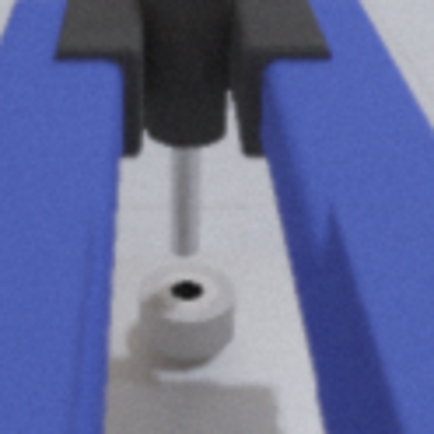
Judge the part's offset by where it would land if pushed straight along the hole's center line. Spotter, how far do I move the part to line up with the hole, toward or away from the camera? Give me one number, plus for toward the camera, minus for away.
+2.0 mm

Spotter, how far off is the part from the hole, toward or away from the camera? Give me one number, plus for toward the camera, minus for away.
-2.0 mm
